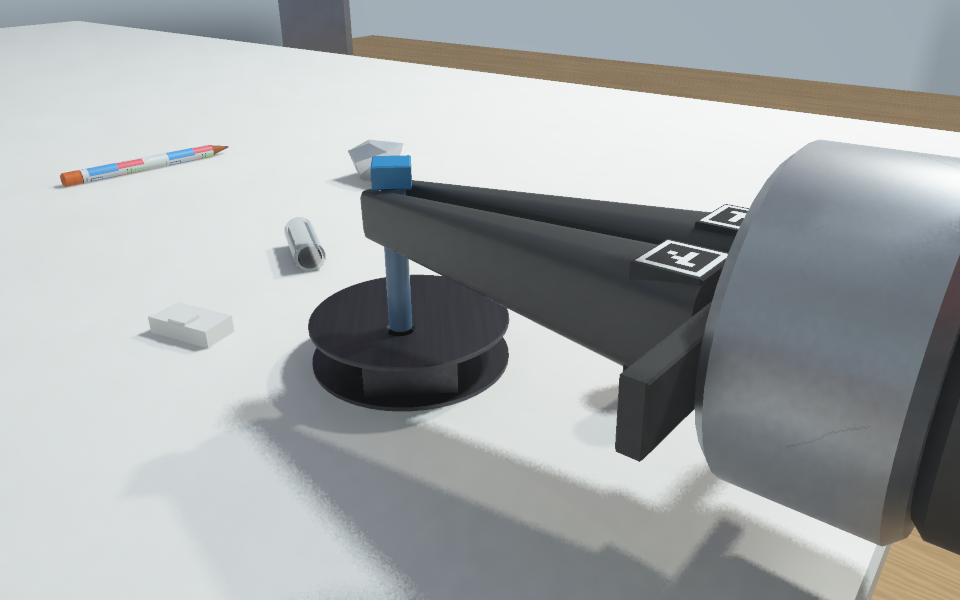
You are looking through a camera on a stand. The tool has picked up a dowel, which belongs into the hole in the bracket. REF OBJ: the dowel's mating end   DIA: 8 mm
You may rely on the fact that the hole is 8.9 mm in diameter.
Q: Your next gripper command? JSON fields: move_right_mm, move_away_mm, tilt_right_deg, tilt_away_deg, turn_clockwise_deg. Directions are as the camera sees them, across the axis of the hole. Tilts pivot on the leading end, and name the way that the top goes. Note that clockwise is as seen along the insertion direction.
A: {"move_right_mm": -0.1, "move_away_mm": 0.2, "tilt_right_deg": 0, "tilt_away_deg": 0, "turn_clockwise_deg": 0}

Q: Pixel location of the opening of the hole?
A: (400, 329)

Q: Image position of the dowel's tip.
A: (400, 327)

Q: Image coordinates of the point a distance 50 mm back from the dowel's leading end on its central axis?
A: (392, 189)

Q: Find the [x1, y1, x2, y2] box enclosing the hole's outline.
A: [387, 323, 413, 335]

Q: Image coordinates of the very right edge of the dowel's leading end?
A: (410, 326)

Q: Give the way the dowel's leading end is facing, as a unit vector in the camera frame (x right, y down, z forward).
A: [0.01, 0.90, 0.44]

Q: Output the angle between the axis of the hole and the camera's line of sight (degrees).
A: 62 degrees

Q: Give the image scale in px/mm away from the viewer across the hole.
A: 1.4

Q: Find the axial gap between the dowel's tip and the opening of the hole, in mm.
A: 0.7 mm

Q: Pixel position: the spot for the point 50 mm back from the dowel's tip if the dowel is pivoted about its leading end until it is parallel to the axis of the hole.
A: (392, 189)

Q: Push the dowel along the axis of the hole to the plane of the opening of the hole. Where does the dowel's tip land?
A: (400, 329)

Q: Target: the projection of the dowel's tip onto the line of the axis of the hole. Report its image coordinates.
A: (400, 327)
